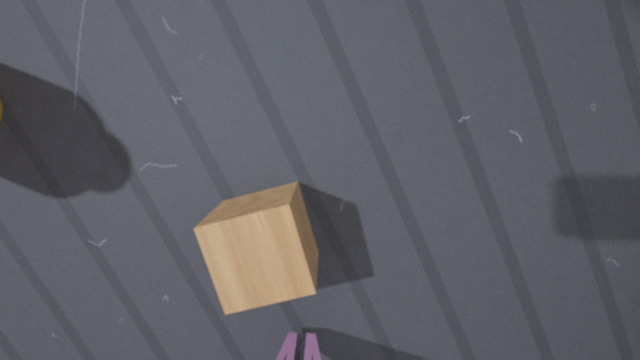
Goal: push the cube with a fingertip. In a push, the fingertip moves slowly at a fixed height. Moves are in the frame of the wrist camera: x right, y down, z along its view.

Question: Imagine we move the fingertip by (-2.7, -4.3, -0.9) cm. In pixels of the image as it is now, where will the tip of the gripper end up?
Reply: (244, 256)

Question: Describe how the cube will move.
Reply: It slides, and turns clockwise by about 25° (seen from above).
